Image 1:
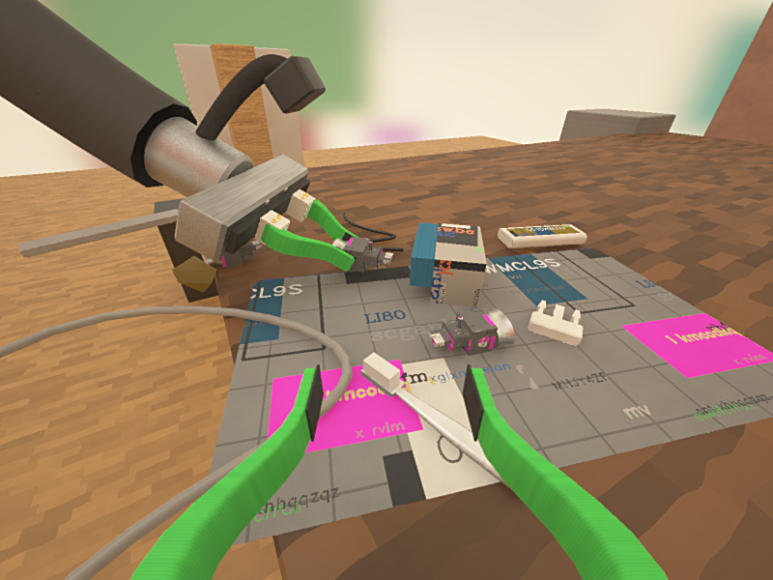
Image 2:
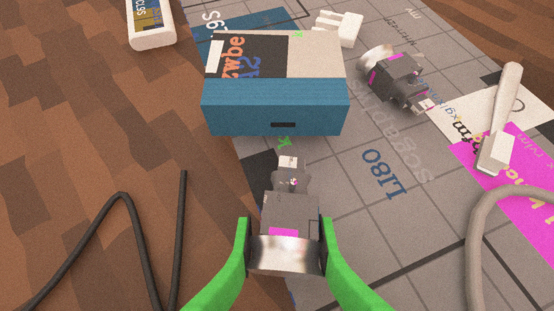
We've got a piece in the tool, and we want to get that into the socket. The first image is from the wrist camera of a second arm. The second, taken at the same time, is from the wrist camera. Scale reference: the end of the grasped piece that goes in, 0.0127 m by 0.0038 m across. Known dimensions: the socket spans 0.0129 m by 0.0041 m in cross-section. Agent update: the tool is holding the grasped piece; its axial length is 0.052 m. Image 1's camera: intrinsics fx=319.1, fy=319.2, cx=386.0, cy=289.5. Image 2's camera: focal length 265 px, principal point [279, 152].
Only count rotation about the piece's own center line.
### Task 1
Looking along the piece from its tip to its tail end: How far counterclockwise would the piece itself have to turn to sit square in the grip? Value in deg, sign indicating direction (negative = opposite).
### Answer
-5
